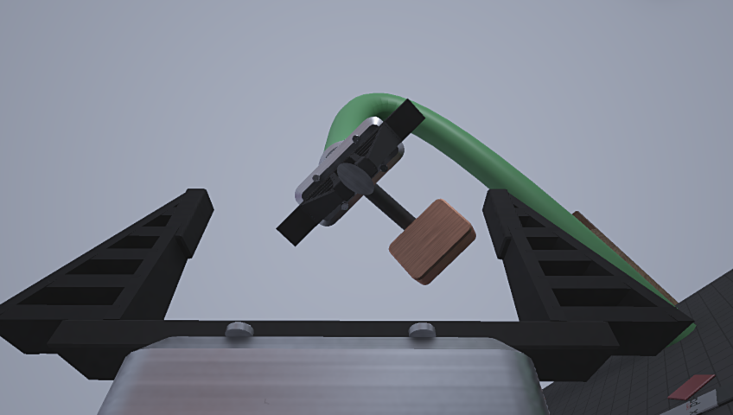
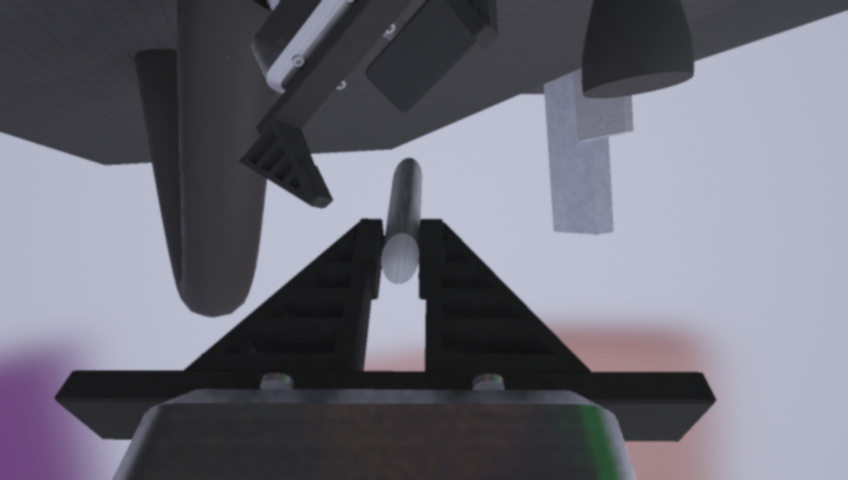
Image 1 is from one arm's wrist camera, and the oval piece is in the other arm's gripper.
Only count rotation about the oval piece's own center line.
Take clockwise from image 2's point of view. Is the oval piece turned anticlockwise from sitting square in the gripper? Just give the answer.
No

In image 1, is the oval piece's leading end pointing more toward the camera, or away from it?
Toward

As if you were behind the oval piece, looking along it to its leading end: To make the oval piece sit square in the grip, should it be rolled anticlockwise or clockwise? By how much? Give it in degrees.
Anticlockwise, 8°

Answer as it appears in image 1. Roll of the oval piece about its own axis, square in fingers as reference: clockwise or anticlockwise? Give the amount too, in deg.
Anticlockwise, 8°
